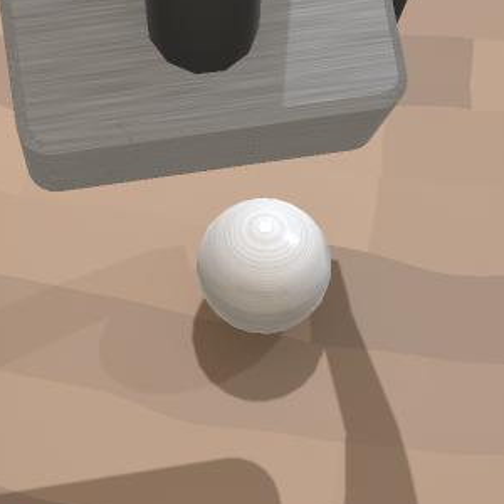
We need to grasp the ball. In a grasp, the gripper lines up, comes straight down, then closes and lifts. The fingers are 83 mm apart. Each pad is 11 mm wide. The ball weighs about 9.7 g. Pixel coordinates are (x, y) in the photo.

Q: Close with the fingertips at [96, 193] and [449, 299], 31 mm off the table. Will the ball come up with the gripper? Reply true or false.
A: false
